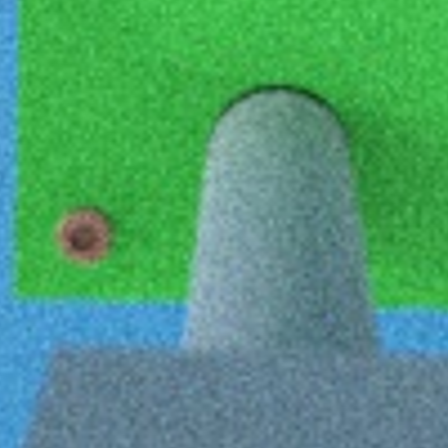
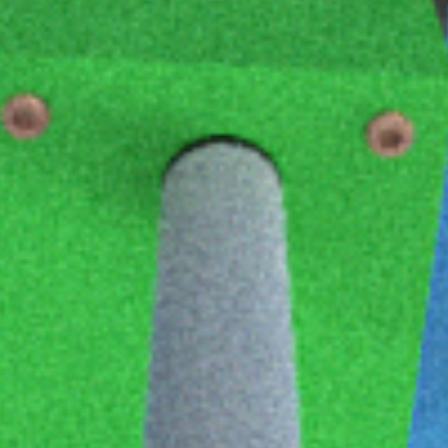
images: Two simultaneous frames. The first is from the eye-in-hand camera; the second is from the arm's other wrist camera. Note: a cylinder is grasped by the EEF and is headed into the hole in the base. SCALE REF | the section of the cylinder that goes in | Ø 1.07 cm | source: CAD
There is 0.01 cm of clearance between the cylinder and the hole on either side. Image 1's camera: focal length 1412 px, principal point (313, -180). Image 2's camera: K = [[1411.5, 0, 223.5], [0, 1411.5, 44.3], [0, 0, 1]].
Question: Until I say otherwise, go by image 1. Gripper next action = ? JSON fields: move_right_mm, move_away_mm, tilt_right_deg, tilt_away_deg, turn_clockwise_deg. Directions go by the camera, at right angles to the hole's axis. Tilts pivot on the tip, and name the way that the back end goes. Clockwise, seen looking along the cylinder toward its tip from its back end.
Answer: {"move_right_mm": 0.0, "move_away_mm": 0.1, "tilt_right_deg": 0, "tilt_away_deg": 0, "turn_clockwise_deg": 0}
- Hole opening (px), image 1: (278, 153)
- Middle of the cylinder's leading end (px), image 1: (278, 159)
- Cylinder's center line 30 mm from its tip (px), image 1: (282, 351)
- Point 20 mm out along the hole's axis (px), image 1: (281, 263)
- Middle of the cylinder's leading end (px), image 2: (222, 196)
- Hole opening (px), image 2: (221, 188)
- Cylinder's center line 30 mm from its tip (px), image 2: (221, 417)
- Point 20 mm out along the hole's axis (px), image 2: (221, 319)
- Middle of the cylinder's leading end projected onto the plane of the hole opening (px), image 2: (222, 188)
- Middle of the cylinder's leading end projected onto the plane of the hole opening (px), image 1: (277, 153)
